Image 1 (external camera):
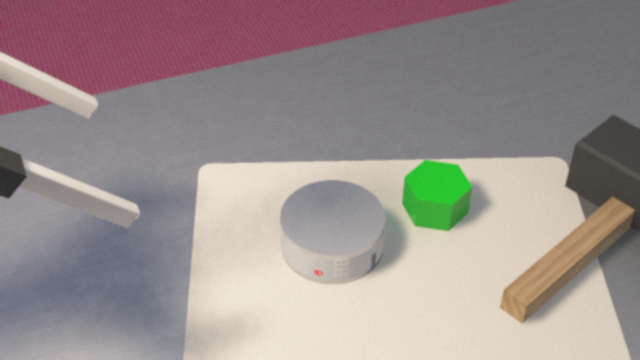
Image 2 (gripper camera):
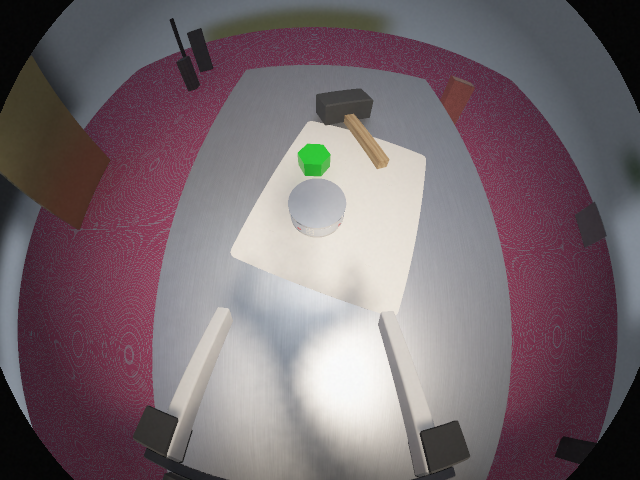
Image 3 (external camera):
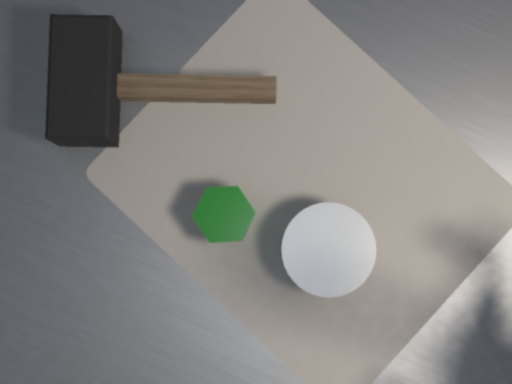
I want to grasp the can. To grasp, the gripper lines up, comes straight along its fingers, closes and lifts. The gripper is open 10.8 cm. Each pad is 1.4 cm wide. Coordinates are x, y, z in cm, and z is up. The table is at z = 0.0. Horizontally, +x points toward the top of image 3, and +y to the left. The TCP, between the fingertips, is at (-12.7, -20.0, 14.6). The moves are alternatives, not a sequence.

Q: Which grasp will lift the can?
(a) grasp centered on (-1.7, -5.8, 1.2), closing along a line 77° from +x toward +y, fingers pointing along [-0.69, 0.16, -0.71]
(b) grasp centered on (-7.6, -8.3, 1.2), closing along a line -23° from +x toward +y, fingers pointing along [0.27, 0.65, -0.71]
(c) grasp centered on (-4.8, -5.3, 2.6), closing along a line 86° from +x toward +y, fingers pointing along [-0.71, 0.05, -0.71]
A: (c)

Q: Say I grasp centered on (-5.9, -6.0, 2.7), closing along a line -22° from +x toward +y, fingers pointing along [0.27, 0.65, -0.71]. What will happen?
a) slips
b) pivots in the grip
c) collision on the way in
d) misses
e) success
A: e
